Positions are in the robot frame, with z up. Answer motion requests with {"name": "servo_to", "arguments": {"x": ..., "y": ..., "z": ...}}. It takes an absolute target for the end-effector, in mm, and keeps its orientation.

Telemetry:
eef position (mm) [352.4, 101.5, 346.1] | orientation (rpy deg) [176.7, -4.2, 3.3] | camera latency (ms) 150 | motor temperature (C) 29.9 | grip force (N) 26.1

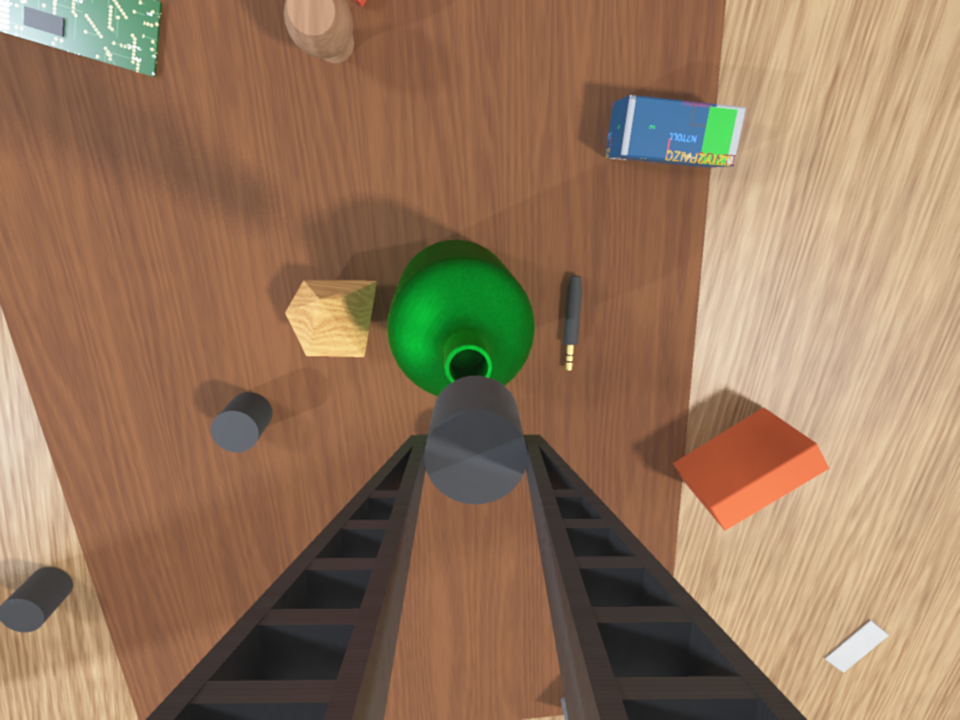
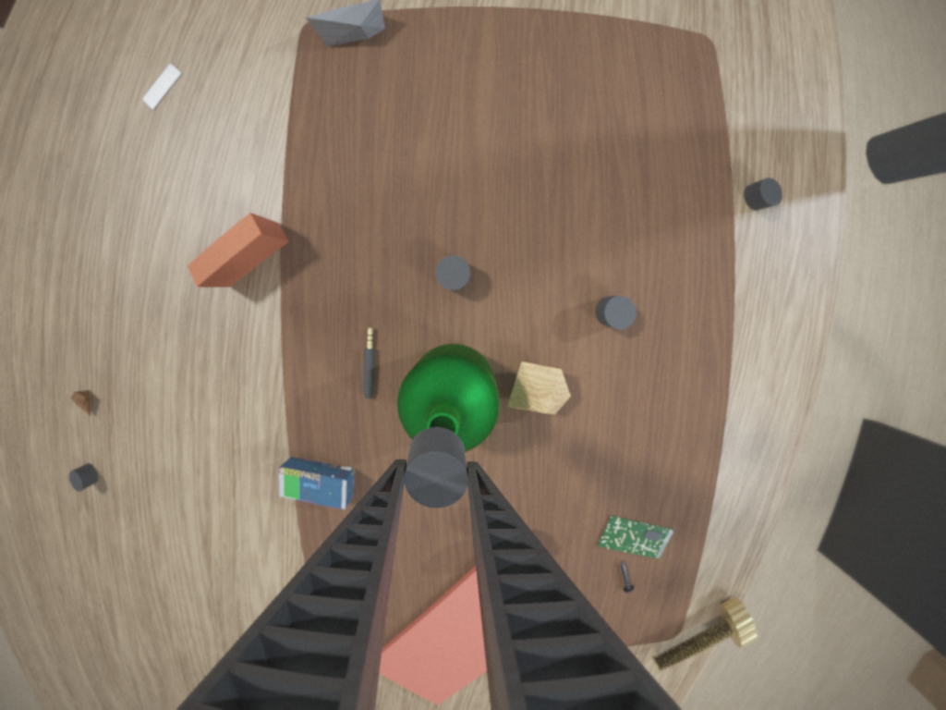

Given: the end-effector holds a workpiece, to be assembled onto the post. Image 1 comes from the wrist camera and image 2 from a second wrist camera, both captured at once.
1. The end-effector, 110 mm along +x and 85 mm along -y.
{"name": "servo_to", "arguments": {"x": 462.4, "y": 16.5, "z": 346.1}}
